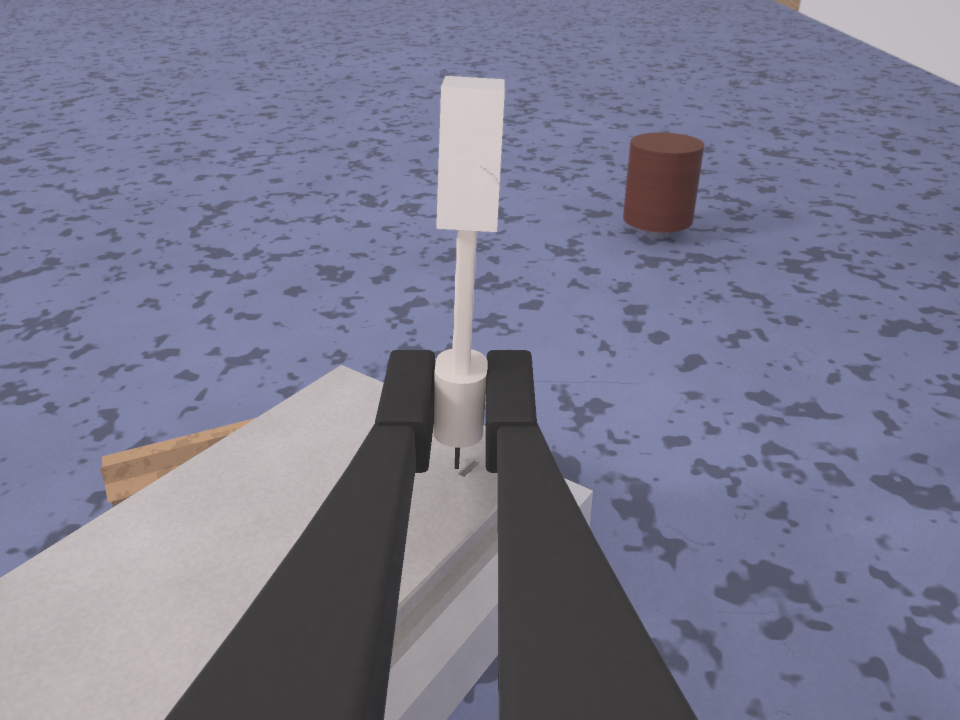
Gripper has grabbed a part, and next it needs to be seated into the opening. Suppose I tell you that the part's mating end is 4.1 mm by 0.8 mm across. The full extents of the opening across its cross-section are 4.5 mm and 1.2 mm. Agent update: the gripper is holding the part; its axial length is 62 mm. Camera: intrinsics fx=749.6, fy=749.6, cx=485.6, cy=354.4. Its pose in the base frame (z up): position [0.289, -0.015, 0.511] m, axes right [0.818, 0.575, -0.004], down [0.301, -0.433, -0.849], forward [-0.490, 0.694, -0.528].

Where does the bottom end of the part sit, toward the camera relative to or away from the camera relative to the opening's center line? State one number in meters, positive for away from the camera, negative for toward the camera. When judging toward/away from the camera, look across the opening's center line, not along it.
0.0001
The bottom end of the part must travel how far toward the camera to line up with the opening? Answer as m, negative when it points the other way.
0.0001
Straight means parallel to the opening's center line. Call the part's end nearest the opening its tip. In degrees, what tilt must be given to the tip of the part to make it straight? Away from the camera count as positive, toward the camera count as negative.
+2°
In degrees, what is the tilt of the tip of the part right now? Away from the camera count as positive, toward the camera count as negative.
-2°
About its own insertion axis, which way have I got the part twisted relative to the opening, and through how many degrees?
Counterclockwise, through 34 degrees.
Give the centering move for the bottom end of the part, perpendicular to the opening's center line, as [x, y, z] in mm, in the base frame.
[1.7, 1.2, 0.0]
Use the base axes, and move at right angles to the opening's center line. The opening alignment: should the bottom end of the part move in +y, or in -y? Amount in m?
0.0012 m +y
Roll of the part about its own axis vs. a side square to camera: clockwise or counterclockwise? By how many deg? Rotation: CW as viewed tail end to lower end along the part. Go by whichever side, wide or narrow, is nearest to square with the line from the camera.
1 degree clockwise
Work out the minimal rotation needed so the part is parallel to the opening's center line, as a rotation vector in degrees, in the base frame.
[4, -1, 0]
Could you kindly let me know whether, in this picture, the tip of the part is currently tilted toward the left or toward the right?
The tip is tilted toward the left.
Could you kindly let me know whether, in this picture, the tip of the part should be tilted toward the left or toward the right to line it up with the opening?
The tip should be tilted toward the right.
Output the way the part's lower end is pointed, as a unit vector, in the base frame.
[-0.02, -0.07, -1.00]
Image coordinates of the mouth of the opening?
[469, 467]
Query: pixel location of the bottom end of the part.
[457, 462]
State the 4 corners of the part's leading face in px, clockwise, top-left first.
[455, 454], [459, 455], [458, 469], [454, 469]
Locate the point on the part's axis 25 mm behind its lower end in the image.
[462, 333]
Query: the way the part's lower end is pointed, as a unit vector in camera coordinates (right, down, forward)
[-0.05, 0.87, 0.49]
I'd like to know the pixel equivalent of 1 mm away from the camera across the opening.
3.8
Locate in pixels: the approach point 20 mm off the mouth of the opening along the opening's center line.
[467, 370]
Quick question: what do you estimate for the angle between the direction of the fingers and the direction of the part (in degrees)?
93
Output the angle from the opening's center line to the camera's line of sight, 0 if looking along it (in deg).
50
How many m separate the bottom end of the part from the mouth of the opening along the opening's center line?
0.0012 m
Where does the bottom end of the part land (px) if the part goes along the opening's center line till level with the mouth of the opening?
[457, 467]
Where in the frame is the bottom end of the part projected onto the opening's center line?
[469, 462]
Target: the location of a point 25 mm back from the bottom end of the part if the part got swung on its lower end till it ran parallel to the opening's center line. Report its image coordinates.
[453, 336]
